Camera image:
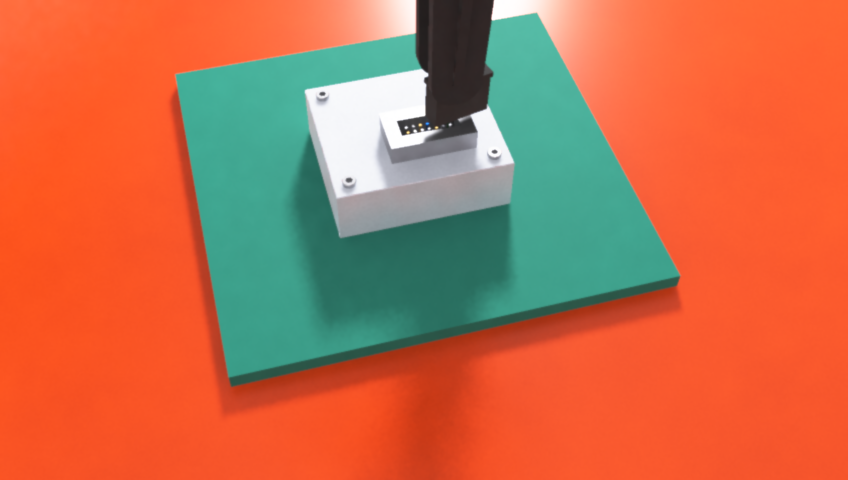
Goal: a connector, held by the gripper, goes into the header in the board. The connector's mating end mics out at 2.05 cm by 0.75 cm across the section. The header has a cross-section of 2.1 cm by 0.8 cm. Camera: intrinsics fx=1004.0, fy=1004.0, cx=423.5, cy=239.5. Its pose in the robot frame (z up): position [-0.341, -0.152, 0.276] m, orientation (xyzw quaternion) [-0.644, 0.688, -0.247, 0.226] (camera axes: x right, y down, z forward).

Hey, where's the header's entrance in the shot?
(428, 122)
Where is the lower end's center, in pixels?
(455, 112)
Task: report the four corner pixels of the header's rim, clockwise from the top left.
(395, 120), (454, 109), (461, 125), (401, 136)
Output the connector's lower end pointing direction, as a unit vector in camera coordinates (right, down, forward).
[-0.04, 0.66, 0.75]
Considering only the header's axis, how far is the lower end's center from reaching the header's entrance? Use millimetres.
3 mm
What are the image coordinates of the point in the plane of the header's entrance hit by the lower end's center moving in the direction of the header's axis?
(455, 118)
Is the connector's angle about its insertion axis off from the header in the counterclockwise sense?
Yes.
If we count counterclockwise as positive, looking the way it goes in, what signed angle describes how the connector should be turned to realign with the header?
-14°
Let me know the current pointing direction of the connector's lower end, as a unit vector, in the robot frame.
[-0.04, 0.03, -1.00]
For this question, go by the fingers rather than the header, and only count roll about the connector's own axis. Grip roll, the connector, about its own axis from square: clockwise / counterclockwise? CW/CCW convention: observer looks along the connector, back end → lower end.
counterclockwise
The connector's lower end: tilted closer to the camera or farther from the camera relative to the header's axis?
closer
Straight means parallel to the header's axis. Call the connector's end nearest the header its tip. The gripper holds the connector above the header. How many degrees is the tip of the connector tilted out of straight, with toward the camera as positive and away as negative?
+3°
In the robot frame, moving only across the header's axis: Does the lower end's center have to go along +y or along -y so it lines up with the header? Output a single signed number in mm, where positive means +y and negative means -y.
9
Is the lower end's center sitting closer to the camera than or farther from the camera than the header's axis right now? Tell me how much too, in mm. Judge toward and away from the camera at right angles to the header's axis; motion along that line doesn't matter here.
2 mm farther
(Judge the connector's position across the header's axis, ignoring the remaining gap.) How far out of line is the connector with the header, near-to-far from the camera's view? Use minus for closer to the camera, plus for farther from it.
+2 mm
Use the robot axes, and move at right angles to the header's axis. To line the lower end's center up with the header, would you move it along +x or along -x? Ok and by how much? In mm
1 mm -x
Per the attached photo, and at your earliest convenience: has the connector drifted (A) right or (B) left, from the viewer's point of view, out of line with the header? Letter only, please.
A
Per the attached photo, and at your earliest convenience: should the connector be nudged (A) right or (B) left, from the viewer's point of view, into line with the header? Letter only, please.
B
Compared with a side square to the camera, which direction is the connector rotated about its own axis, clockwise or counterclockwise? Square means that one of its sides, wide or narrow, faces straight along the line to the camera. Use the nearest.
counterclockwise
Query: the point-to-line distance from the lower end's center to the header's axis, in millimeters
10
